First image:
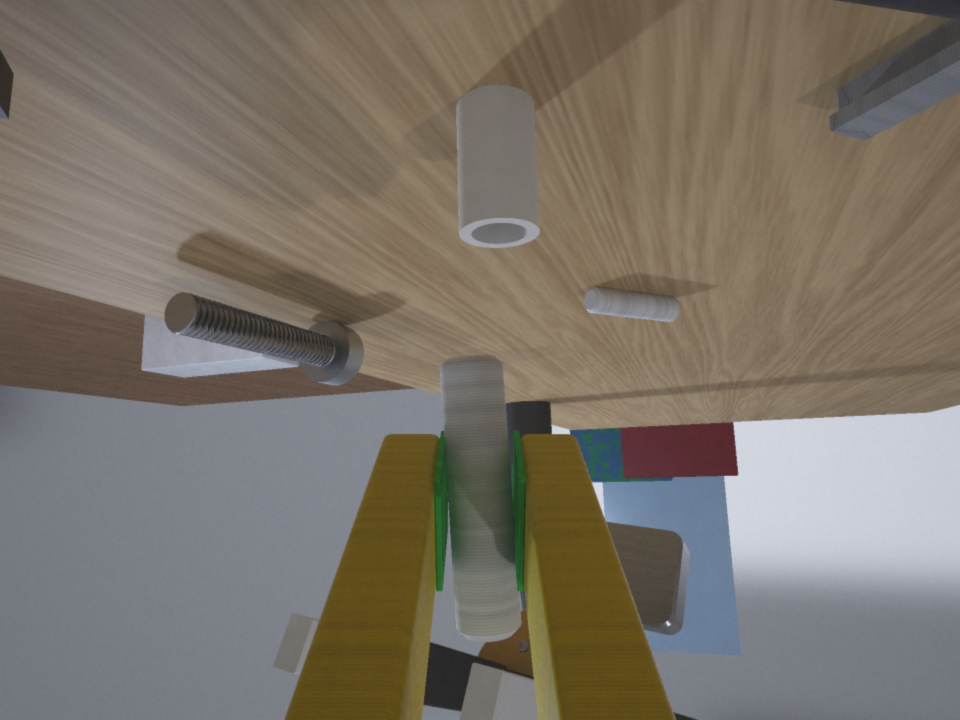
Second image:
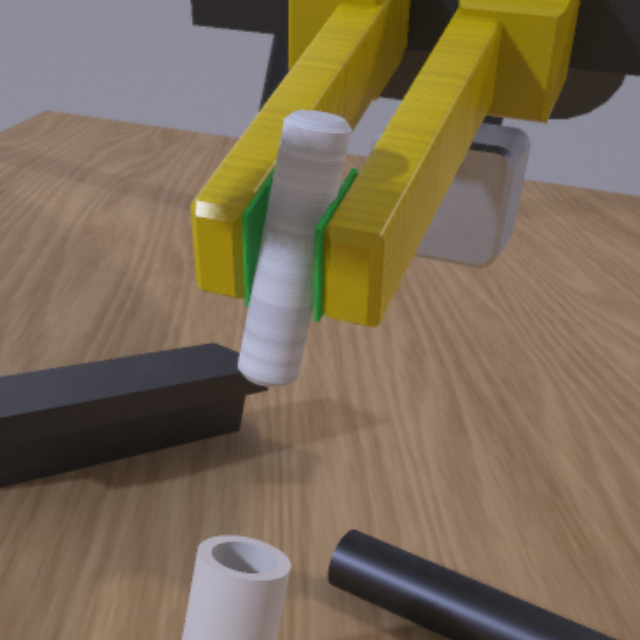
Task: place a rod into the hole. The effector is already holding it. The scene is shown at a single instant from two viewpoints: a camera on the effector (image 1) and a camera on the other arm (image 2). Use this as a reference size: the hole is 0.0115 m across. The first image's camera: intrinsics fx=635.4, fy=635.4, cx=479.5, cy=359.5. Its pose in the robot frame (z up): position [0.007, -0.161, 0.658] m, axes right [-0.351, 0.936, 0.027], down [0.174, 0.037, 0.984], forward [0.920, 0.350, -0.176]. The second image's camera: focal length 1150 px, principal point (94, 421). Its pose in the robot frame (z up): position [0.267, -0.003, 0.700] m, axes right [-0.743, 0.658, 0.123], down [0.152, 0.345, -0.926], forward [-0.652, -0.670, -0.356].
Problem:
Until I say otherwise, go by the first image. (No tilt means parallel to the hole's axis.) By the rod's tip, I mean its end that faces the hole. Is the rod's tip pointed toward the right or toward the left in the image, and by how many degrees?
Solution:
Toward the left, 2°
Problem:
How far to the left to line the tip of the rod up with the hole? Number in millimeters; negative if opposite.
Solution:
-6.1
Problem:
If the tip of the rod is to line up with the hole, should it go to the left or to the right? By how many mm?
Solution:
6.1 mm right
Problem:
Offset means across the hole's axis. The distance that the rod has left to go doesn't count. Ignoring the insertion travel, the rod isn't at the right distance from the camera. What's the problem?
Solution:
It's too close to the camera.
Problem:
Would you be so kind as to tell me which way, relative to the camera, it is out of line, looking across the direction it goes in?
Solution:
Toward the camera
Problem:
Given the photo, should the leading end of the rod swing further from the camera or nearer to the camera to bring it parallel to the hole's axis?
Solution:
further
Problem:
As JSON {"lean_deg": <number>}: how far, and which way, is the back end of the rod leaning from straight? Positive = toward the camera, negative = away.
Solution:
{"lean_deg": -5}
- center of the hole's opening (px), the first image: (499, 233)
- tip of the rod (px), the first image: (470, 357)
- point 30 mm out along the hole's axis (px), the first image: (504, 379)
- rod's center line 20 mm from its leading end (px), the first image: (478, 474)
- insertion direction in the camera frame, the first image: [-0.03, -0.98, 0.18]
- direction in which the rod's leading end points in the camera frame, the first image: [-0.07, -0.99, 0.08]
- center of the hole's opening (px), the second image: (244, 557)
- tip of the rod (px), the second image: (266, 377)
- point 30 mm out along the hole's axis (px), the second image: (274, 396)
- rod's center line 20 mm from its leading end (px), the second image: (288, 271)
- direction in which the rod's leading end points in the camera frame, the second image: [-0.12, 0.89, 0.45]
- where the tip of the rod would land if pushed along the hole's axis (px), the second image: (240, 518)
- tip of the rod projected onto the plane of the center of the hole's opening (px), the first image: (466, 204)
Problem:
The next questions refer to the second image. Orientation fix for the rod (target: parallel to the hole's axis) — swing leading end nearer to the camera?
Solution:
yes
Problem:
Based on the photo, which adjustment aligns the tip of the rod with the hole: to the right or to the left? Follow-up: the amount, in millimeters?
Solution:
2.0 mm right
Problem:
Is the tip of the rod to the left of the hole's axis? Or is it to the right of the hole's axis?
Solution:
left
